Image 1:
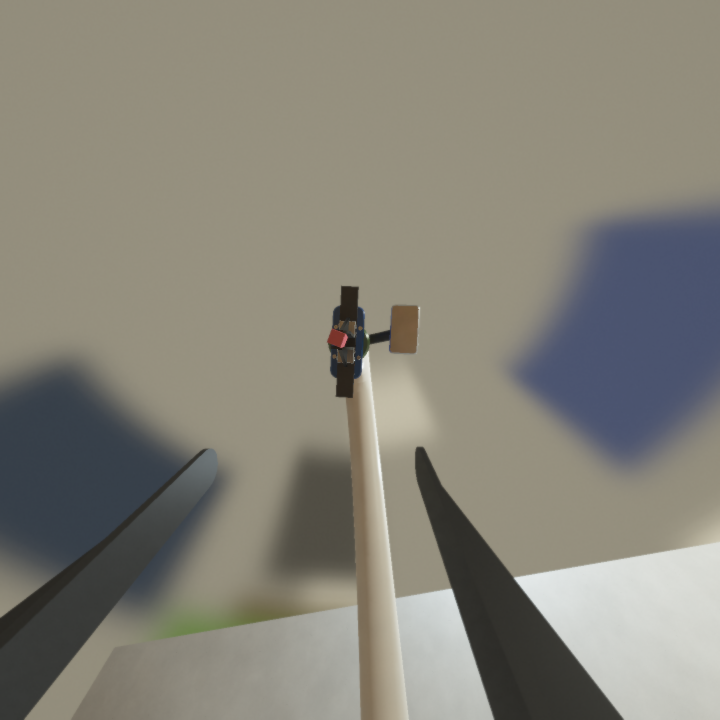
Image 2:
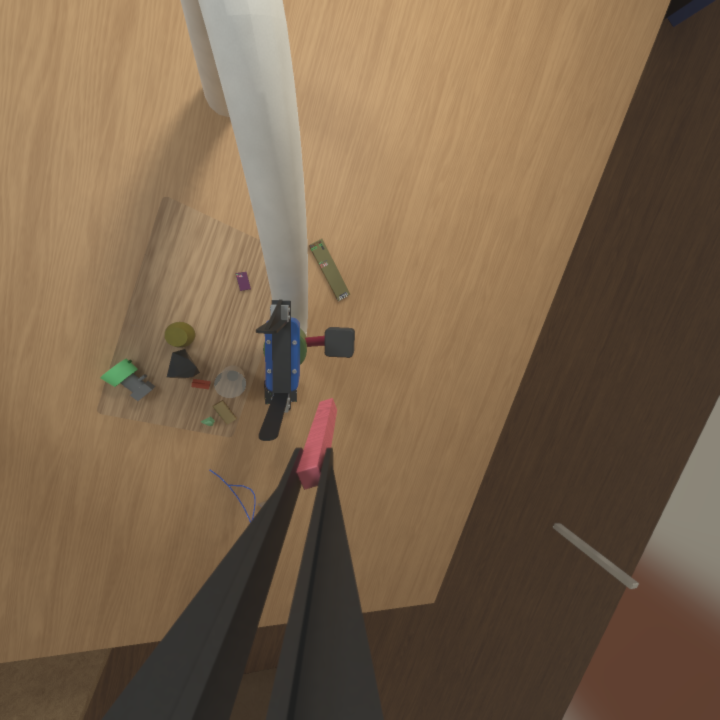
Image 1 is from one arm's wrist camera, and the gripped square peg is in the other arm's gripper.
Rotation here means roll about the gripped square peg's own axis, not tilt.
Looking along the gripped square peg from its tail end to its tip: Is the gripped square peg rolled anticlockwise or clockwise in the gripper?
Anticlockwise
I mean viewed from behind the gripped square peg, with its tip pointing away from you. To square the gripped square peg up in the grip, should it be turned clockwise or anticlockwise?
Clockwise
